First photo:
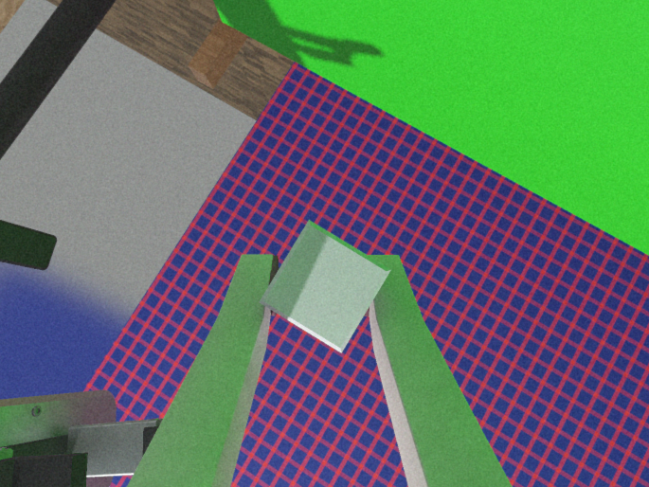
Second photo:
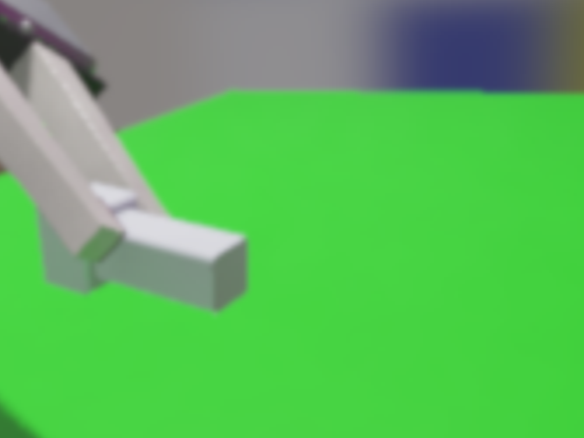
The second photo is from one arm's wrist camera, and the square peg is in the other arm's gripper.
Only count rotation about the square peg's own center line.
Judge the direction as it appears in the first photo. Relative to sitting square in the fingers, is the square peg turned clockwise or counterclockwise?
Clockwise
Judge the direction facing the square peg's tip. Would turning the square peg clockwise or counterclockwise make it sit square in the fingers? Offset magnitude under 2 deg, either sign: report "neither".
Clockwise
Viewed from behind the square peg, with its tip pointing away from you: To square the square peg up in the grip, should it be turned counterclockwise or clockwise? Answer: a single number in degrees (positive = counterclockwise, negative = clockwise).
31
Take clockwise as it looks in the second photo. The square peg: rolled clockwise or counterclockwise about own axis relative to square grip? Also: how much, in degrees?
Counterclockwise, 31 deg
